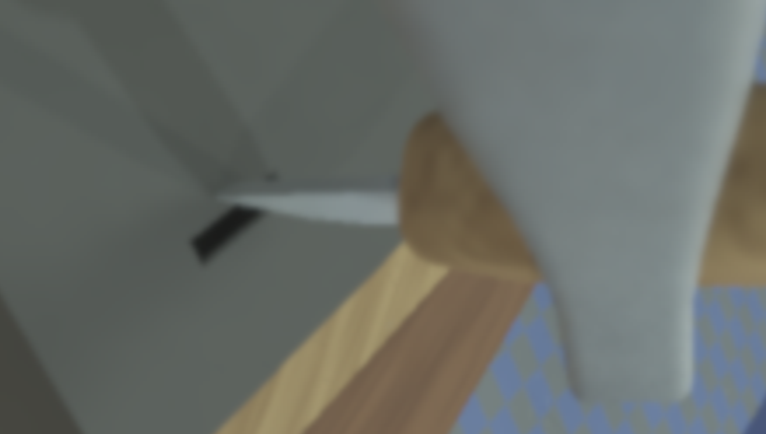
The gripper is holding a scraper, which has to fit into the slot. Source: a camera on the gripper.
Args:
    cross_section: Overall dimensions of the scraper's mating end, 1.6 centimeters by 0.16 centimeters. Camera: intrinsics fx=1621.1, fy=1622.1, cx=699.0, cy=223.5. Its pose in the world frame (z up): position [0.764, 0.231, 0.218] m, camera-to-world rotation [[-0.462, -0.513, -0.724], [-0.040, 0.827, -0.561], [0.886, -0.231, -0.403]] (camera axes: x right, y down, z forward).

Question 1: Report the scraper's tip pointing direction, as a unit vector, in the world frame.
[-0.12, -0.33, -0.94]
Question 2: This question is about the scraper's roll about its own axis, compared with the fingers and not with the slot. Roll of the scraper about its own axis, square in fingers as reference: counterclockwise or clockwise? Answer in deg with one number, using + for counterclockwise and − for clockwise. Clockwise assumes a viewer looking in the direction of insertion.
12
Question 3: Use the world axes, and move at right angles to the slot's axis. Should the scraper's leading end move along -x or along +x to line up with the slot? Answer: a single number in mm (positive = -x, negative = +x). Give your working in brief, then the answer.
Move down in the image ≈ 0.5 mm, along [-0.69, 0.73, 0.00]
Move farther from the camera ≈ -2.1 mm, along [-0.73, -0.69, 0.00]
x: 0.5 × -0.69 + -2.1 × -0.73 = 1.2 mm
So: -1.2
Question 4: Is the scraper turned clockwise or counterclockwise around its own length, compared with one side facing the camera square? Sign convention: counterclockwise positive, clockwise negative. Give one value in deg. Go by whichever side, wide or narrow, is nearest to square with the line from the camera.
-12
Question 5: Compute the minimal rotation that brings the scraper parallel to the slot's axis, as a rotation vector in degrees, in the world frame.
[19, -7, 0]
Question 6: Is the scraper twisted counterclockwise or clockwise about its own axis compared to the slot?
clockwise
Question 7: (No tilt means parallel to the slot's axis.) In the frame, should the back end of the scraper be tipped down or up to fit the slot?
up
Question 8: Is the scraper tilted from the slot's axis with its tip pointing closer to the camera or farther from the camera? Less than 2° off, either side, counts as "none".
farther
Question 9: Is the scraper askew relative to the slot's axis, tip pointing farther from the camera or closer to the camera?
farther
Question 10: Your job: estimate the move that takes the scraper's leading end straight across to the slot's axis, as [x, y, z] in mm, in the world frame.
[1.2, 1.8, 0.0]
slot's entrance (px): [240, 216]
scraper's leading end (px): [262, 204]
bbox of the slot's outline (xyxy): [192, 173, 285, 262]
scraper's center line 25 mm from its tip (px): [411, 200]
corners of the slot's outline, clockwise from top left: [192, 240], [274, 173], [285, 193], [203, 262]
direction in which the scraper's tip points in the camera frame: [-0.76, 0.01, 0.65]
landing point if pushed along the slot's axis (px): [251, 208]
